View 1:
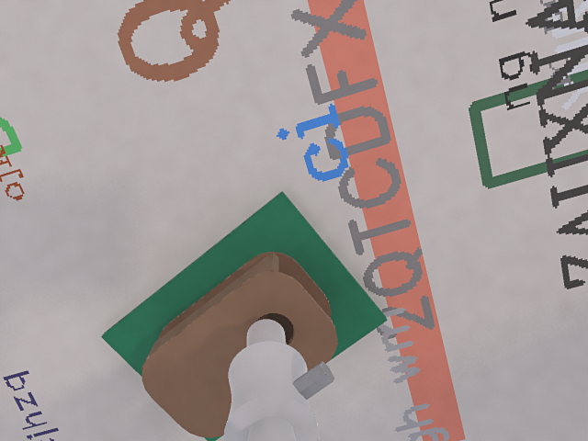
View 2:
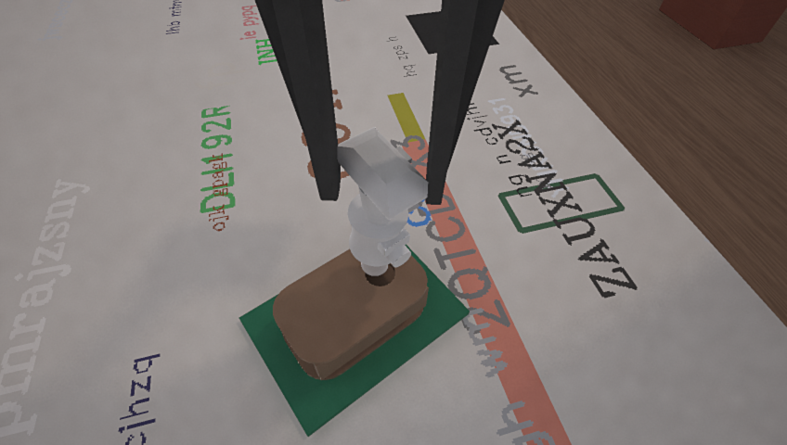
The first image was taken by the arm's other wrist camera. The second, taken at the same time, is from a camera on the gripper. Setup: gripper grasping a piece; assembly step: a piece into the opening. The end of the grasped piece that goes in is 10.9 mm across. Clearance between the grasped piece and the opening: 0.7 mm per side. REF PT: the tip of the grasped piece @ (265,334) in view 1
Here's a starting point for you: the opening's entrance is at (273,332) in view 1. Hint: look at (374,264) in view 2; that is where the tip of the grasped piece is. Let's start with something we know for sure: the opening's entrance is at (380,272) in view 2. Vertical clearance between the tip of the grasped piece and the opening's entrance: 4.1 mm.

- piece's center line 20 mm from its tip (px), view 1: (268,381)
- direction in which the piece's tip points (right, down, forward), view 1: [-0.06, -0.34, 0.94]
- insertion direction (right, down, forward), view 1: [0.00, -0.26, 0.96]
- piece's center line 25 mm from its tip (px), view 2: (376,231)
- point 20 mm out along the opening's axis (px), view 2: (379,244)
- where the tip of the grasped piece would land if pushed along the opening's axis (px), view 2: (375,269)
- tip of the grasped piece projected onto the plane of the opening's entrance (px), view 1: (266,327)

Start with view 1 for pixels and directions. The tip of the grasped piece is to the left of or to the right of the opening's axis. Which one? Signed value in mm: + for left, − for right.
2.2

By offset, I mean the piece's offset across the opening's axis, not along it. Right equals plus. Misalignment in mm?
-2.2 mm

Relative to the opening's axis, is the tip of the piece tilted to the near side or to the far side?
near side

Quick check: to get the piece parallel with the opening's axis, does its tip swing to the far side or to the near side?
far side

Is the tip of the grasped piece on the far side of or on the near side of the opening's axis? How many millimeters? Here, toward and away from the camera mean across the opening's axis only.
near side, 1.4 mm

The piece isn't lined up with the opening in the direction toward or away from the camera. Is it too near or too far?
Too near

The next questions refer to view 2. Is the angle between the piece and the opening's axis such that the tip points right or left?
left

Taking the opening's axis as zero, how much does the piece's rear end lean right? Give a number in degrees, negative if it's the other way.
3.1
